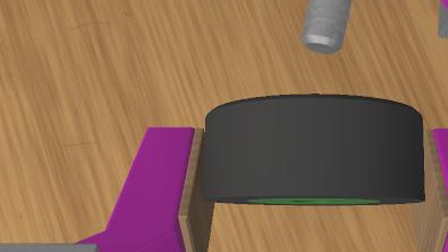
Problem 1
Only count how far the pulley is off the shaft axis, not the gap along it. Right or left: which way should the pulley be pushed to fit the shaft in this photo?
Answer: It should be pushed to the left.

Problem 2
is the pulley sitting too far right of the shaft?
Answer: yes

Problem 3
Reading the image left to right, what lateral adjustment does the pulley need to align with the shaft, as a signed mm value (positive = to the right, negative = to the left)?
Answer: -1.4 mm

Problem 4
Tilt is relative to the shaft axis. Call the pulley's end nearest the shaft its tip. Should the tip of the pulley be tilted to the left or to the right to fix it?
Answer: The tip should be tilted to the right.
